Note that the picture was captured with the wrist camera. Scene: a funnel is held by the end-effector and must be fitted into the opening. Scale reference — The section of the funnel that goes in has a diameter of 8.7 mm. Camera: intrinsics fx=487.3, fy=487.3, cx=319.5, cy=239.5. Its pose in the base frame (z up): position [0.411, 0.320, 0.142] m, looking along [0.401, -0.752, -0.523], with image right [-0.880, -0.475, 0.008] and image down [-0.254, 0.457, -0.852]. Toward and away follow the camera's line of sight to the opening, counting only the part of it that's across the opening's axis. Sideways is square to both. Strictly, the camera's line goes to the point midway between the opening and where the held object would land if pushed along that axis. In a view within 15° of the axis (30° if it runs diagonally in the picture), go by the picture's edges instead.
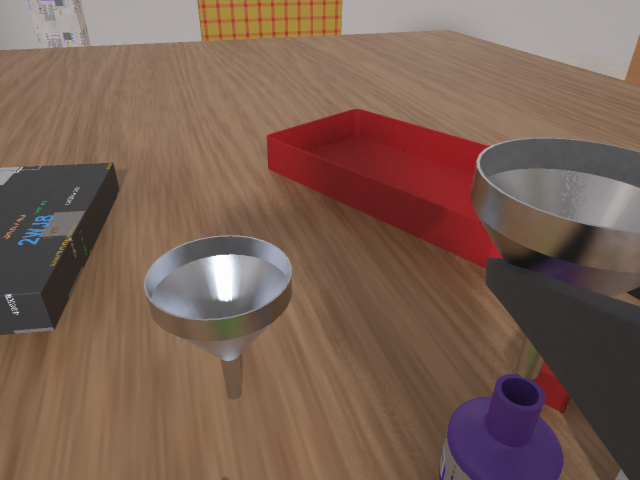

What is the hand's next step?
It's lined up and straight, so push it straight in.
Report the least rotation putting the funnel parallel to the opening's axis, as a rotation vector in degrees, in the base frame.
[0, 0, 0]
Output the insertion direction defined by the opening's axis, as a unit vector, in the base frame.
[0.00, 0.00, -1.00]
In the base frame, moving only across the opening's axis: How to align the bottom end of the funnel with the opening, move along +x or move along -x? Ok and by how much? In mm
0 mm
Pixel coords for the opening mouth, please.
[519, 391]
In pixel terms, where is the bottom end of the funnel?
[527, 371]
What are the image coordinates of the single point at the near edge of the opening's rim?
[515, 403]
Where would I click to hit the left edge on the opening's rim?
[501, 384]
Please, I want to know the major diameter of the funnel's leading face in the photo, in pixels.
23
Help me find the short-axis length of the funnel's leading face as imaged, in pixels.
14
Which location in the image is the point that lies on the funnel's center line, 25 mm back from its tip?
[546, 314]
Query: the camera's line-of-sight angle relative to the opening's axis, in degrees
46
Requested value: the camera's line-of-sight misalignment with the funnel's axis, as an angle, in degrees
48
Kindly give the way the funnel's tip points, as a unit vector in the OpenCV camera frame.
[-0.02, 0.85, 0.52]
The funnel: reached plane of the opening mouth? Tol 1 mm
no
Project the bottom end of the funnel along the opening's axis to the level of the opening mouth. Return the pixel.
[520, 391]
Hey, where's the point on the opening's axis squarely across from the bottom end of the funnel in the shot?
[526, 371]
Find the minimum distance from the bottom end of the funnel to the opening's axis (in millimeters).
0
